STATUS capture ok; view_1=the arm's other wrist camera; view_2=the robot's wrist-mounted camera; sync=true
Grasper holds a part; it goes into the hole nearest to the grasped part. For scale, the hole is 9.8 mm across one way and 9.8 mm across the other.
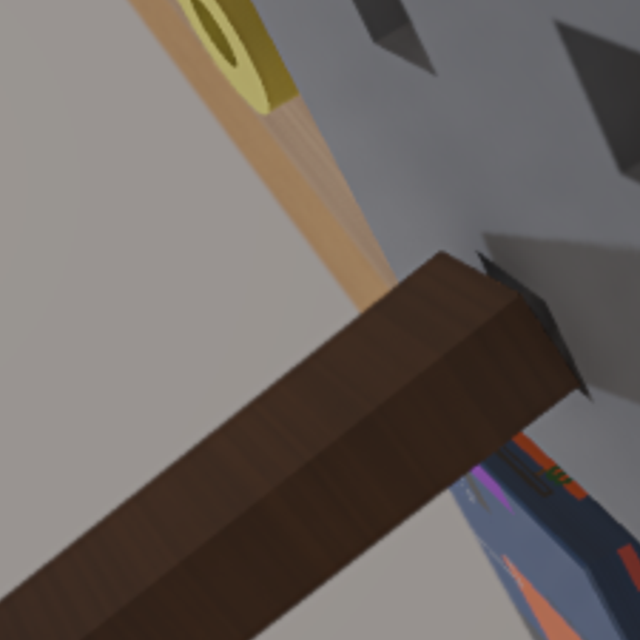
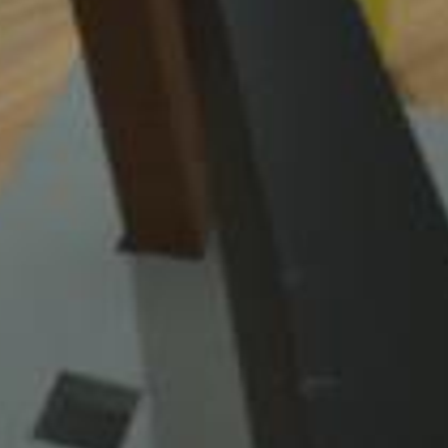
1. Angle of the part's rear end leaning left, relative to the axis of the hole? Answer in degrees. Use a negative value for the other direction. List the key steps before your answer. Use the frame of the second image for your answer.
Leading end at [176, 228]
30 mm back along its center line: [136, 40]
If it were straight, that would be at [172, 26]
The difference has a component of 36.6 px left
At about 8.5 px/mm, that's 36.6 / 8.5 = 4.3 mm
Its rear end leans asin(4.3 / 30) = 8° that way, so its leading end points right
Final answer: 8
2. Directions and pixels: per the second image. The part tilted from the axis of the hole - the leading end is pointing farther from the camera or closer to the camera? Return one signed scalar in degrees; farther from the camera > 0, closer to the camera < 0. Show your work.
If it were straight, the part would be seen about 49° from end-on
It's seen about 45° from end-on
Its rear end leans 49 - 45 = 4° closer to the camera, so its leading end points farther from the camera
Final answer: 4
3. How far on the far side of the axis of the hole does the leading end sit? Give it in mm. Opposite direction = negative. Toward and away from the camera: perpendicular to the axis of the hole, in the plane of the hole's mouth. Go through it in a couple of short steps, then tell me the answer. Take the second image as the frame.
The second image: leading end at [176, 228], hole at [163, 233]
The first image: leading end at [510, 314], hole at [532, 323]
Let g be the gap along the axis, d the offset away from the second image's camera, and s the offset to the right in the second image
s ≈ 1.6 mm
In the second image it looks 0.6 mm out along the axis: 0.75 g + 0.66 d = 0.6
In the first image it looks 0.9 mm out along the axis: 0.97 g + 0.21 d - 0.08 s = 0.9
Solving: g = 1.1 mm, d = -0.4 mm
Final answer: -0.4
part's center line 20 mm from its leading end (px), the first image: [299, 479]
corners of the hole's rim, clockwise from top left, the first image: [474, 248], [545, 301], [594, 403], [521, 343]
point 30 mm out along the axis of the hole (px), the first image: [182, 514]
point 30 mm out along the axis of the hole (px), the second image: [159, 32]
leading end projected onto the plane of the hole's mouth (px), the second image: [176, 235]
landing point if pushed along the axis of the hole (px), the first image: [524, 306]
